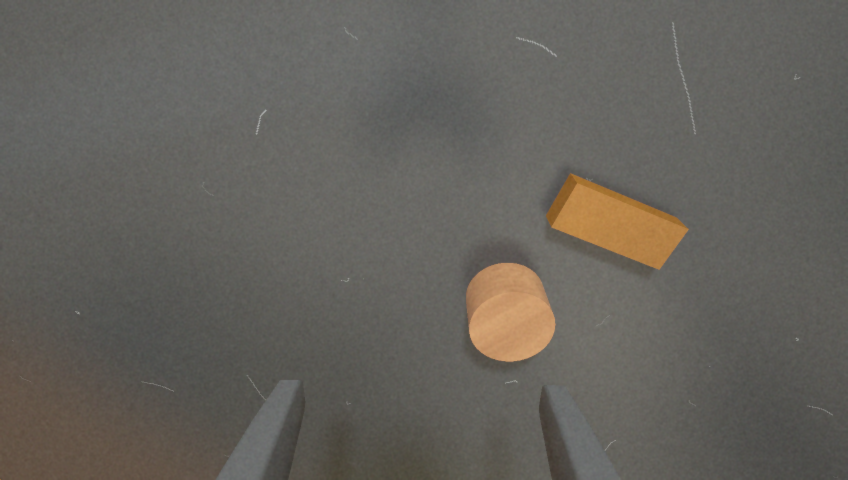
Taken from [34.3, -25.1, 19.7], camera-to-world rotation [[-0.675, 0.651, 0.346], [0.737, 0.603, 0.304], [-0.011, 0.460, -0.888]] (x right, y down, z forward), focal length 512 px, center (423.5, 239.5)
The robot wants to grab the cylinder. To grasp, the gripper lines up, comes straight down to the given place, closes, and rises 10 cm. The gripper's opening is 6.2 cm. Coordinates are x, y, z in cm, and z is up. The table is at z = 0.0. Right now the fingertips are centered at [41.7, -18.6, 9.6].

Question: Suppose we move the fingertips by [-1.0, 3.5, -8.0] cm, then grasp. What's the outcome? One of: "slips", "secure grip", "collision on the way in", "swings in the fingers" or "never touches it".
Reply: slips

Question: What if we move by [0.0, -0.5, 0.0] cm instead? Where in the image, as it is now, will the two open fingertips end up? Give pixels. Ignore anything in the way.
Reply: [287, 381] and [526, 386]

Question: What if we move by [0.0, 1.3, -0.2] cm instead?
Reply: [345, 413] and [572, 417]
